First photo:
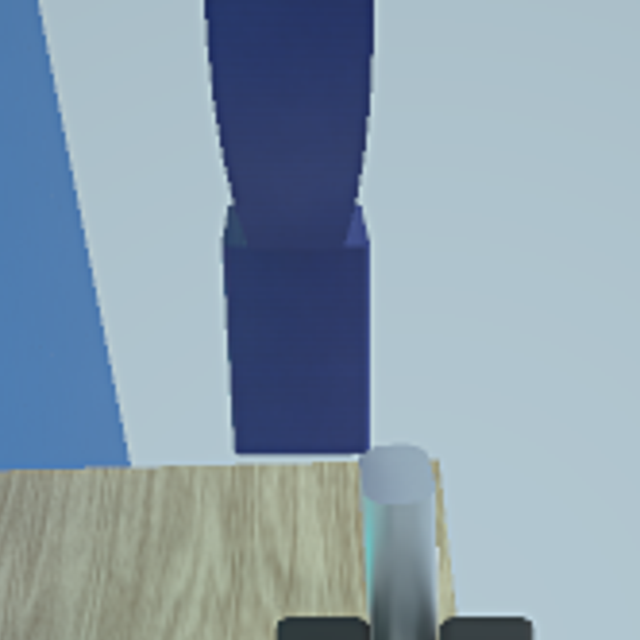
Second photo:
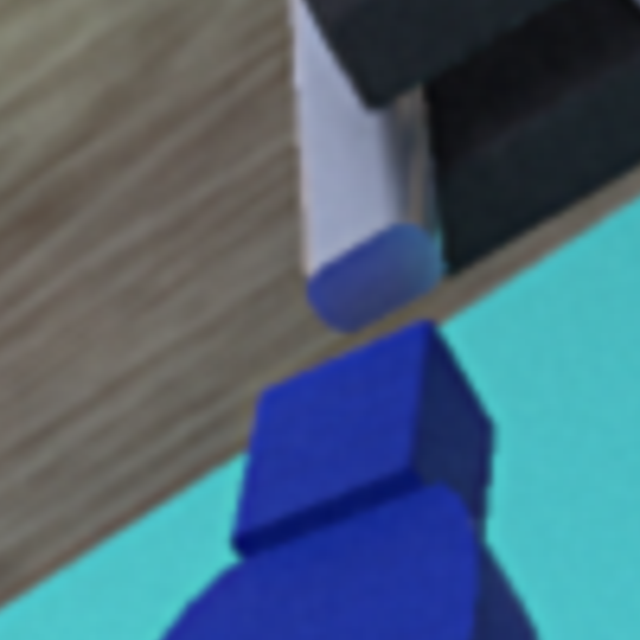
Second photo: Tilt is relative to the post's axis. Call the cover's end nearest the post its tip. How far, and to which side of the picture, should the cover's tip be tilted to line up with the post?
8.5° to the left
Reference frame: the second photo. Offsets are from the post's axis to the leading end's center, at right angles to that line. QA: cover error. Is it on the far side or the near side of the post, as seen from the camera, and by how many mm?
Far side, 9.0 mm
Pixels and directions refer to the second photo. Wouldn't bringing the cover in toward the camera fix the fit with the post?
Yes
